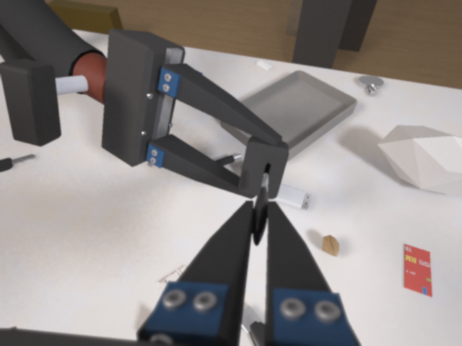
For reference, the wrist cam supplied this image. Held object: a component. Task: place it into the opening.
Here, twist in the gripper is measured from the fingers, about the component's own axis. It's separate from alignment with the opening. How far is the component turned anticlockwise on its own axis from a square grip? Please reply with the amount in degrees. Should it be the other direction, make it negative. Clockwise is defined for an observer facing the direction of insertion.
0
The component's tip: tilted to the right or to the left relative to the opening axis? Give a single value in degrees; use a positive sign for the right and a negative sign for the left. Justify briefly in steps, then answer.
Tip at (265, 183)
50 mm back along its center line: (258, 227)
If it were straight, that would be at (260, 228)
The difference has a component of 2.4 px to the left
At about 1.93 px/mm, that's 2.4 / 1.93 = 1.2 mm
Its tail end leans asin(1.2 / 50) = 1° that way, so its tip points to the right
Answer: 1
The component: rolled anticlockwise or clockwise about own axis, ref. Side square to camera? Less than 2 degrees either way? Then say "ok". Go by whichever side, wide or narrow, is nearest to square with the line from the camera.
anticlockwise
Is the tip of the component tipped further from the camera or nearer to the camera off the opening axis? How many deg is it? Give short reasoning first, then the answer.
Tip at (265, 183)
50 mm back along its center line: (258, 227)
If it were straight, that would be at (260, 228)
The difference has a component of 0.3 px nearer to the camera
At about 1.55 px/mm, that's 0.3 / 1.55 = 0.2 mm
Its tail end leans asin(0.2 / 50) = 0° that way
Answer: 0 degrees
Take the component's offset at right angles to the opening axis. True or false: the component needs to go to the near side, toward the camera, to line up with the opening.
False
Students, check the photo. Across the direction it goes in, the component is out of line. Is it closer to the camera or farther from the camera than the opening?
Closer
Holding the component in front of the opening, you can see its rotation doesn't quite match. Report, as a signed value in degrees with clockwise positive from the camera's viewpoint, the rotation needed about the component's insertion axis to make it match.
+12 degrees
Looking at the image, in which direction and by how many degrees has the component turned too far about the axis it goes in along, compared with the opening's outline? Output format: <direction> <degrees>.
counterclockwise 12
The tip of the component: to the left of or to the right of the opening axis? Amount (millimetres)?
0.4 mm right
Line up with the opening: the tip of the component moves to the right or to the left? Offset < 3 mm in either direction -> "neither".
neither
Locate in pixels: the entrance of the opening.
(266, 173)
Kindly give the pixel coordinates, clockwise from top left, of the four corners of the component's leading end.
(263, 173), (268, 173), (267, 193), (263, 192)
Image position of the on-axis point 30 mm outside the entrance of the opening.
(263, 193)
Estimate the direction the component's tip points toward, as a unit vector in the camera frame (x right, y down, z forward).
[0.19, -0.43, 0.88]
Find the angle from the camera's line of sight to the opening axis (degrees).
26
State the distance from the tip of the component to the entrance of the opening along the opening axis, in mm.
19.4
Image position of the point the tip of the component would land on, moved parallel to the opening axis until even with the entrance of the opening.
(267, 171)
